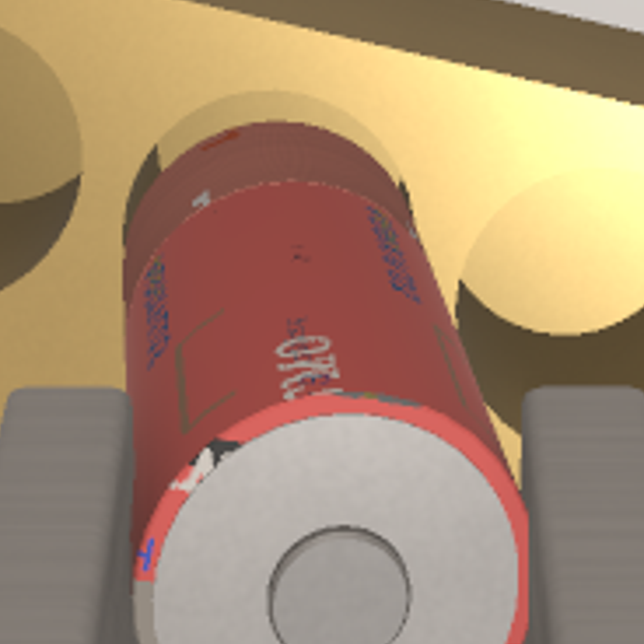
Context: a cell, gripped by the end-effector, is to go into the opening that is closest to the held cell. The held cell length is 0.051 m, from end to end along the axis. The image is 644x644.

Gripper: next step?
Tilt the cell's tail end 8° left and 5° toward the camera, pivoting on its tip. Shift the cell 0.8 mm away from the camera. Then guide it straight in.
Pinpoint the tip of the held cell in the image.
x=270, y=262
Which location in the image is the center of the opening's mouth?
x=268, y=236
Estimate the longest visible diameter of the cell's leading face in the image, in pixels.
298 px
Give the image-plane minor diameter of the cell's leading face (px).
279 px
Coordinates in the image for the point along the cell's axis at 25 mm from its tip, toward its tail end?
x=299, y=400
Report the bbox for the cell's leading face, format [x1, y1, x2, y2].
[123, 119, 415, 404]
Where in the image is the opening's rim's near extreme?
x=288, y=91
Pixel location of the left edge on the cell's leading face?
x=123, y=251
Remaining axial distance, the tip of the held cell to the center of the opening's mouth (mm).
10.0 mm
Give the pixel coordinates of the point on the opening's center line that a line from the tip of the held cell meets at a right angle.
x=264, y=271
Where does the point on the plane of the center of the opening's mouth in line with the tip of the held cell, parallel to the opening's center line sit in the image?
x=275, y=228
